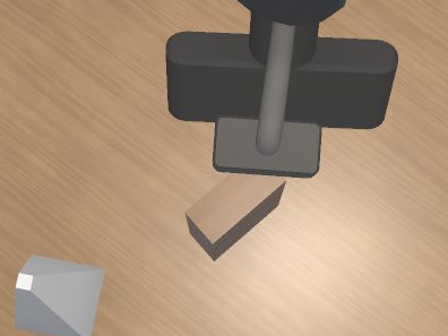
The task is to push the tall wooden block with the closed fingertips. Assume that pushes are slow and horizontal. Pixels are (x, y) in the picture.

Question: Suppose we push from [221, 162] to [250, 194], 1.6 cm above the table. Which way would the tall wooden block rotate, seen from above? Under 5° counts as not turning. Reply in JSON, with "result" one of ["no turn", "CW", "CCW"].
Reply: {"result": "CW"}
